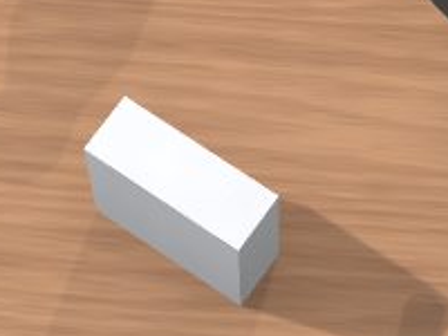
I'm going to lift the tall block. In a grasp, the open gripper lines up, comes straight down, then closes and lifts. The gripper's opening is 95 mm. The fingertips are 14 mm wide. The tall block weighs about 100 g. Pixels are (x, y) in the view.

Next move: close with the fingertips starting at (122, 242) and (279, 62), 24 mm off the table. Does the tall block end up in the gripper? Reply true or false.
true
